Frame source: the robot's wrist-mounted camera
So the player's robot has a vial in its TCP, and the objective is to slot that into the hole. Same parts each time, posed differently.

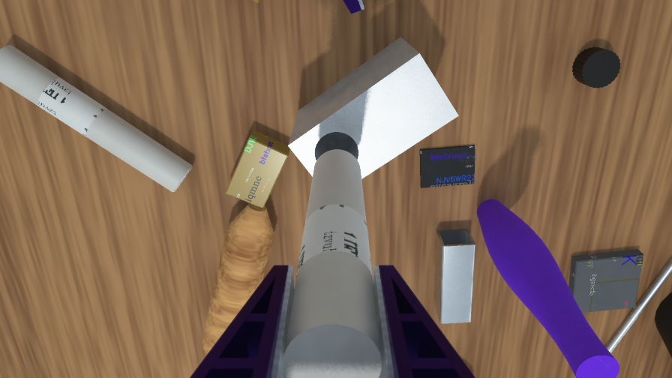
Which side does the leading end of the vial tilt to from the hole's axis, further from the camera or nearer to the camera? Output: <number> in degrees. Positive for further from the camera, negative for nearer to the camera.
1.6
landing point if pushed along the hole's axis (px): (337, 153)
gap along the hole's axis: 21.8 mm

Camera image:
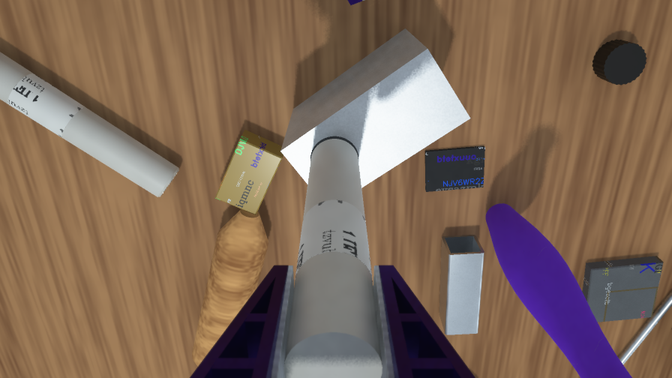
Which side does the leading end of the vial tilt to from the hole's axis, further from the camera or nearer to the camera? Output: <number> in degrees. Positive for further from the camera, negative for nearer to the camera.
0.0
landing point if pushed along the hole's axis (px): (334, 159)
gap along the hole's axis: 1.1 mm

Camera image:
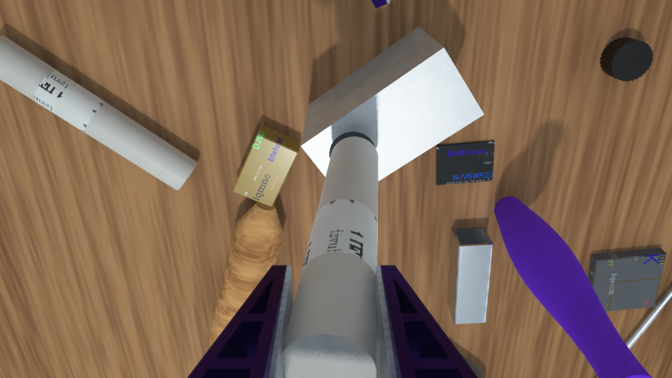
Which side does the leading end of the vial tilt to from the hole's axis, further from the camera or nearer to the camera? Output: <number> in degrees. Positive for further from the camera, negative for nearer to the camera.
0.5
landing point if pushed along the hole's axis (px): (353, 149)
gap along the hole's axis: 9.4 mm

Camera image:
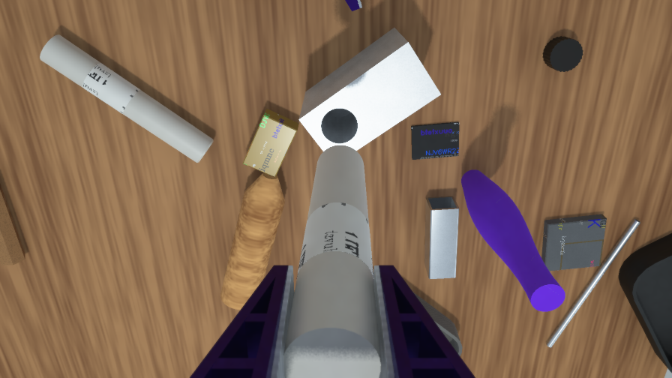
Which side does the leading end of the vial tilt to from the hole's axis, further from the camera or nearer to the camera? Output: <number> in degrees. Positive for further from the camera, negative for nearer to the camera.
1.9
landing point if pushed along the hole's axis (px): (339, 118)
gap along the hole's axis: 67.4 mm

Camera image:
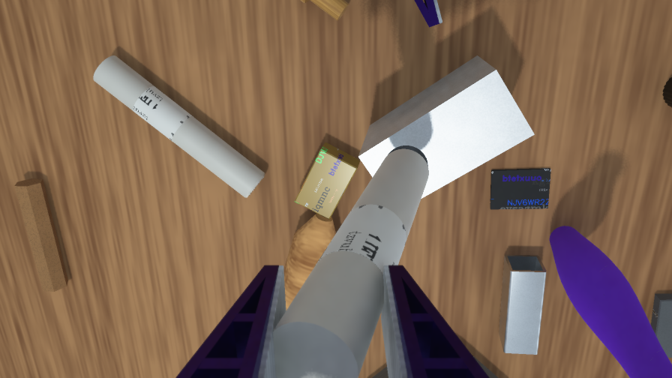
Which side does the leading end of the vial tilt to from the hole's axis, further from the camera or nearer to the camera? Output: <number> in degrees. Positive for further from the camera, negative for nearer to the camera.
-1.9
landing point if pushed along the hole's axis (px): (406, 153)
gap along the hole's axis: 25.1 mm

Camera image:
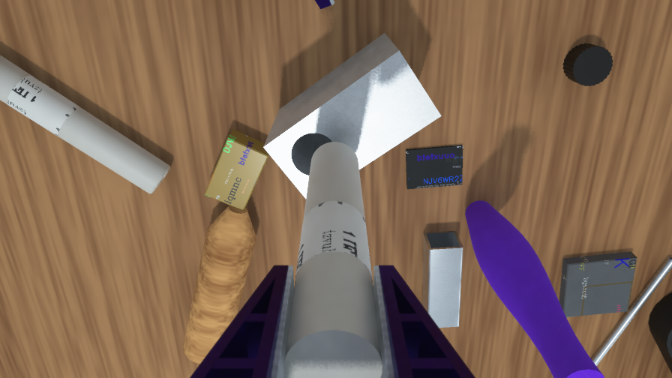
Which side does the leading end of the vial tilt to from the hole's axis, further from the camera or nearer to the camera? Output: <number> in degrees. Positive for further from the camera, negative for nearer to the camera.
0.0
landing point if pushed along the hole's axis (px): (334, 152)
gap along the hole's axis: 12.8 mm

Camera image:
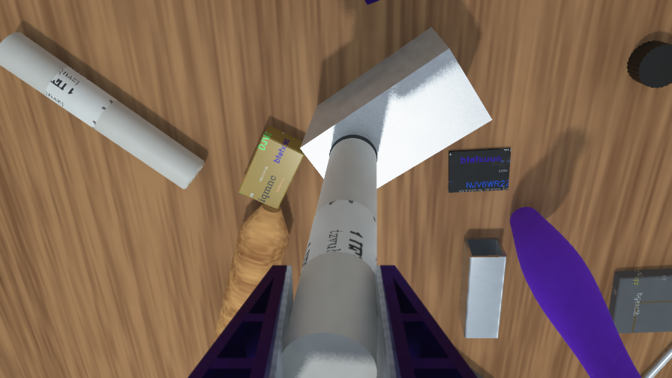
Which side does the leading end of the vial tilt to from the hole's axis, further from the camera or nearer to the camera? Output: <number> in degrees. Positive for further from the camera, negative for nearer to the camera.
0.2
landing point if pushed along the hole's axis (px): (353, 157)
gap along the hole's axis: 2.2 mm

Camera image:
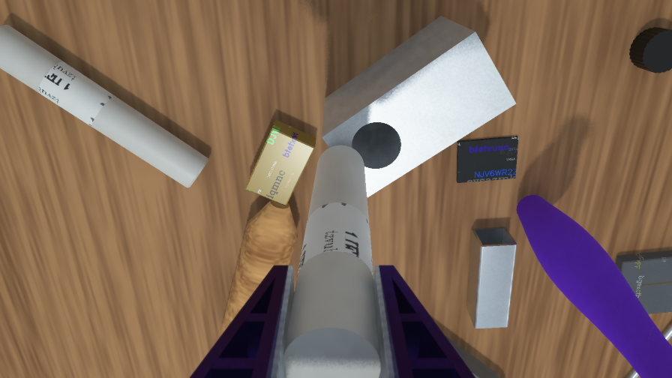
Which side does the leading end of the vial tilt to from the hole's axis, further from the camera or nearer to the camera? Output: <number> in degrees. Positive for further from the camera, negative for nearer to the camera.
1.9
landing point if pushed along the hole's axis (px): (340, 166)
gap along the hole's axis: 0.5 mm
